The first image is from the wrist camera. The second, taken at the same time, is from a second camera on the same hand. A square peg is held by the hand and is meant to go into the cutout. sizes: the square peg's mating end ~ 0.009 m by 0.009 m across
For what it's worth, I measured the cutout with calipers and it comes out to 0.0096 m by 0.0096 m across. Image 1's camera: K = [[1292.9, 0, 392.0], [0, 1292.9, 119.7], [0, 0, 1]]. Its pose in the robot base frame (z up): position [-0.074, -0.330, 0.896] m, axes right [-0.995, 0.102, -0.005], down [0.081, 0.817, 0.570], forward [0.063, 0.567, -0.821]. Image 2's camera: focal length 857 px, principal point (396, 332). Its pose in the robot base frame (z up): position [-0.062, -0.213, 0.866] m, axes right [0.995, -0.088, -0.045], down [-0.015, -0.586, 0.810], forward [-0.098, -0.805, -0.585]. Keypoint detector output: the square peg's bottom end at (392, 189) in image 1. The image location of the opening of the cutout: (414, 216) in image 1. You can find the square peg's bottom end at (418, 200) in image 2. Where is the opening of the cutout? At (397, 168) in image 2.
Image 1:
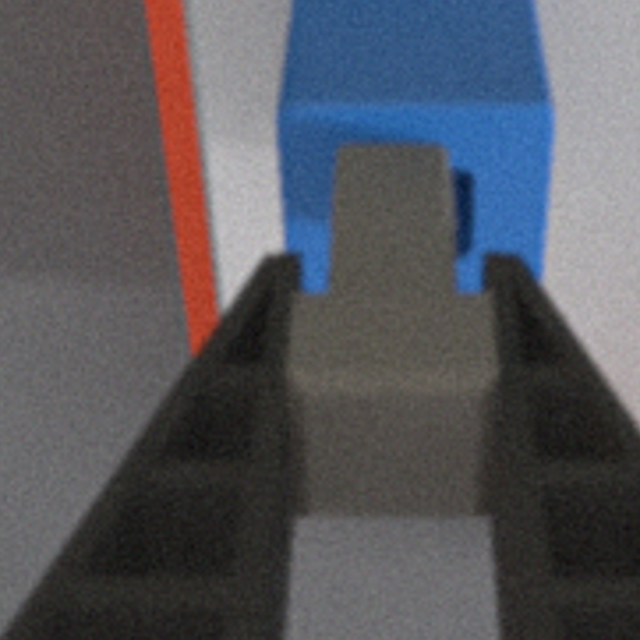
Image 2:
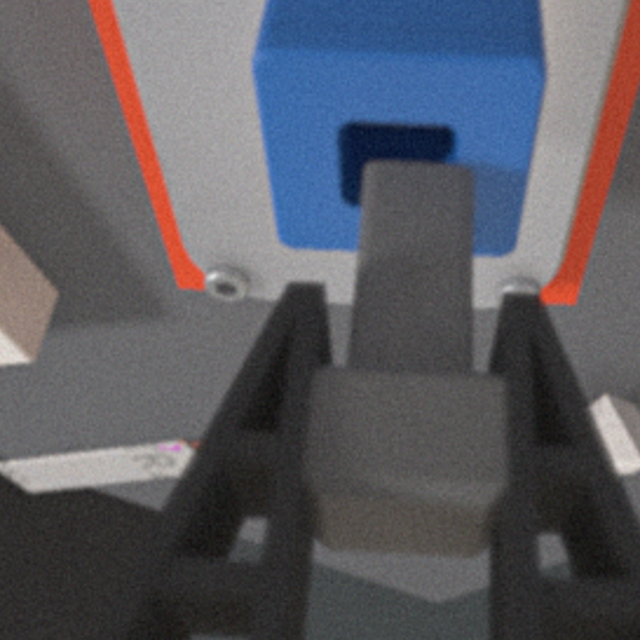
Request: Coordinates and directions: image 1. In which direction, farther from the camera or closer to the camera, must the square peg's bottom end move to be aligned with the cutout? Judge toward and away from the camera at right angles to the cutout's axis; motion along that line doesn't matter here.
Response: farther
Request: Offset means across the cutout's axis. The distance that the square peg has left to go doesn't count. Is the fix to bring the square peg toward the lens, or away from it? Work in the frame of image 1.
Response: Away from the lens, 3.1 mm.
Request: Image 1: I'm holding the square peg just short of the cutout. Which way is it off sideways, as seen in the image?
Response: Left.
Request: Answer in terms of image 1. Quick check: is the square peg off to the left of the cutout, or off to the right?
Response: It's off to the left.
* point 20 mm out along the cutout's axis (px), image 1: (417, 397)
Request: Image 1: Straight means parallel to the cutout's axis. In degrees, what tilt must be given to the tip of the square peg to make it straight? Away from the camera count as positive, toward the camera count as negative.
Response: -3°
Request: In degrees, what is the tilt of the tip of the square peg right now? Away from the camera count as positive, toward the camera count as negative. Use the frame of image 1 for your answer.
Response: +3°
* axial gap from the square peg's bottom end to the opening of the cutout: 0.4 mm
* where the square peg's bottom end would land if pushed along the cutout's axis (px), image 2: (418, 196)
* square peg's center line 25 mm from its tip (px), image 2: (404, 471)
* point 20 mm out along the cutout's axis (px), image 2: (385, 370)
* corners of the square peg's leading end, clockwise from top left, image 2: (364, 160), (475, 165), (466, 235), (366, 230)
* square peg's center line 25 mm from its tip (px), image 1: (392, 410)
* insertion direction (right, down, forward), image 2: [0.05, -0.81, 0.58]
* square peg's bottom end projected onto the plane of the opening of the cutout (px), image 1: (392, 186)
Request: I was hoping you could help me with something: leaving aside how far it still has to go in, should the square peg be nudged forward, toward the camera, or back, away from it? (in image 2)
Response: forward
